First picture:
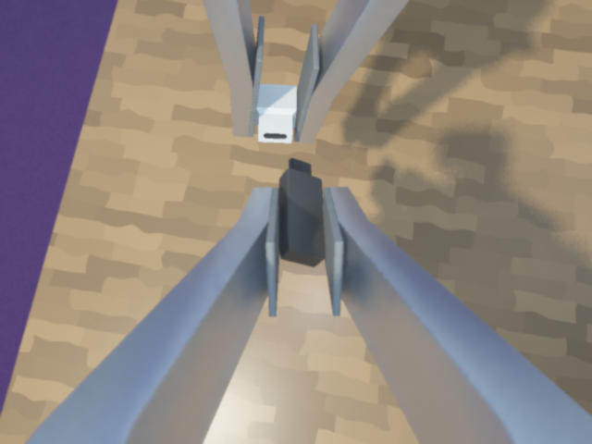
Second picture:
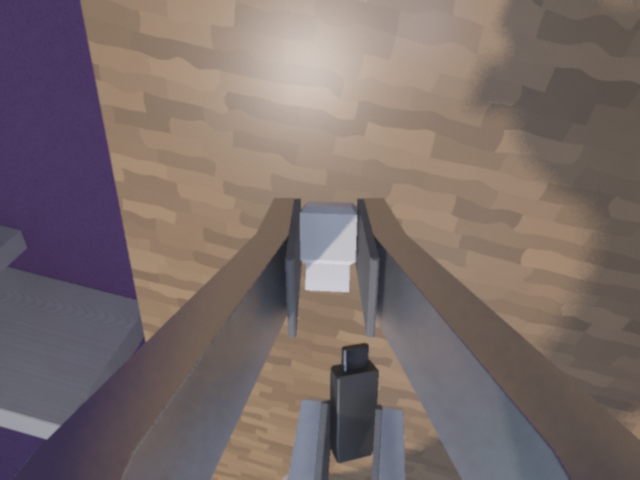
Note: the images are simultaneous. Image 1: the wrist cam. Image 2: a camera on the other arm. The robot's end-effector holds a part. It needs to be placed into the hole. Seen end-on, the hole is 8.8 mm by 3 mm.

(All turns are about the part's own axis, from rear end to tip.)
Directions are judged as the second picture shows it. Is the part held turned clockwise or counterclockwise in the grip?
Counterclockwise
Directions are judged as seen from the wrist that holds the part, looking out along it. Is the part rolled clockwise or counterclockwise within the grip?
Clockwise
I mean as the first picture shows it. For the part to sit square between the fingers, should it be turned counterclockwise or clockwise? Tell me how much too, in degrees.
28° counterclockwise
